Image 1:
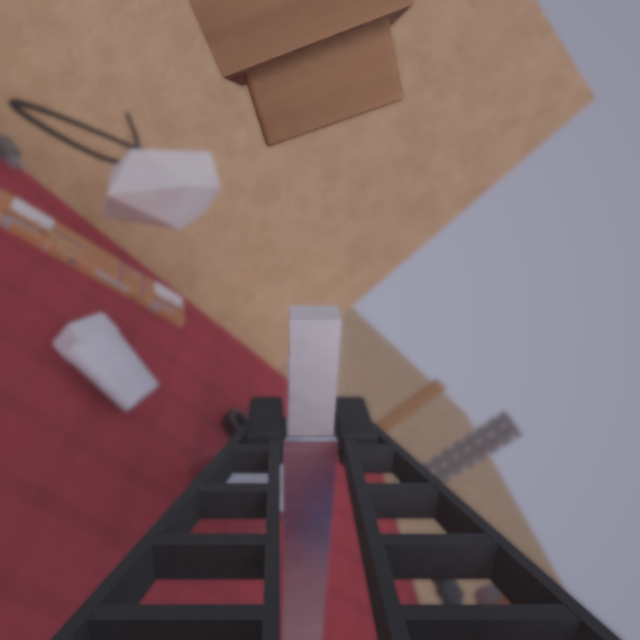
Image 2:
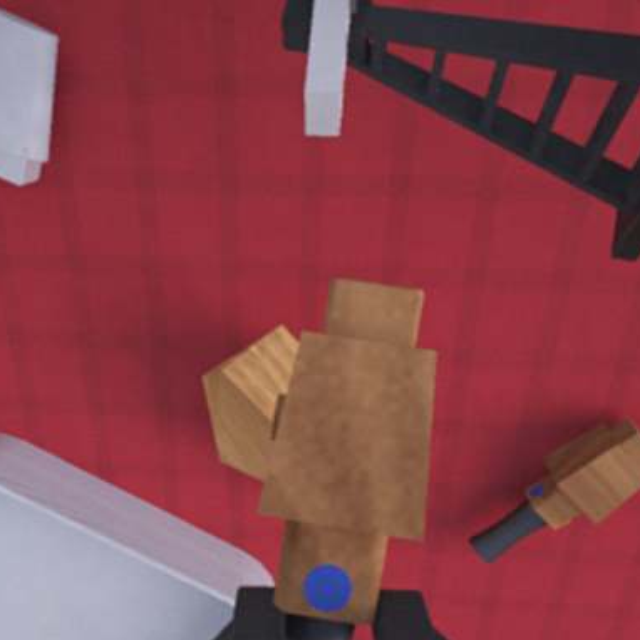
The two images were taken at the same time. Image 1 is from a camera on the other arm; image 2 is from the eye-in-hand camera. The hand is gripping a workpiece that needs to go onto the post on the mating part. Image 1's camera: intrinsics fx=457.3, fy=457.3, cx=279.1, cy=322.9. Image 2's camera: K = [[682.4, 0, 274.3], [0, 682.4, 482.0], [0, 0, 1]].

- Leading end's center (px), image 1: [331, 123]
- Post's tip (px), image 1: [314, 312]
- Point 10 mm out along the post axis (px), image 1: [316, 260]
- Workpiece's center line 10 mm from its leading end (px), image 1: [308, 35]
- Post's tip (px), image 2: [322, 114]
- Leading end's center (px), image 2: [373, 295]
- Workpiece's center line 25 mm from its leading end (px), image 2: [345, 463]
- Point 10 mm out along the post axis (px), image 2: [317, 167]
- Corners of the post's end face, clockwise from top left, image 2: [305, 91], [340, 92], [338, 136], [306, 134]
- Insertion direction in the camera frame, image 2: [0.10, -0.96, 0.25]
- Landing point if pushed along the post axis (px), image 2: [385, 115]
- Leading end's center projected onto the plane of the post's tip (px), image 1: [320, 341]
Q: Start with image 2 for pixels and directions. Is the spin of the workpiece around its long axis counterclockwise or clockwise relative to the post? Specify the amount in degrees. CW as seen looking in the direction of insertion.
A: 2° clockwise
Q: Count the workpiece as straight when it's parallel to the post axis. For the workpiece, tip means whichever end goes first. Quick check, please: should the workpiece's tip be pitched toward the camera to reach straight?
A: No
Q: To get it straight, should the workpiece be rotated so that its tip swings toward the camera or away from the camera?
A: Away from the camera
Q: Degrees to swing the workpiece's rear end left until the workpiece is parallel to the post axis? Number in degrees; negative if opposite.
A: -4
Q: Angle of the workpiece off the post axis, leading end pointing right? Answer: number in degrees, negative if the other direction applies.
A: 4
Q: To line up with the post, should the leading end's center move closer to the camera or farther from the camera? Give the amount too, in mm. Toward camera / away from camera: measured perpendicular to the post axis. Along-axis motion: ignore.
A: 0 mm
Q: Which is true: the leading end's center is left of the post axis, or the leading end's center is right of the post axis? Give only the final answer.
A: Right
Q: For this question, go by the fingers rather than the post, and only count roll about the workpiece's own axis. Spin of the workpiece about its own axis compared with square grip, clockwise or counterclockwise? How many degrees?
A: 3° counterclockwise
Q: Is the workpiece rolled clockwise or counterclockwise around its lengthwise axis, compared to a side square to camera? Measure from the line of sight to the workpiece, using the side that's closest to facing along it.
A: Clockwise
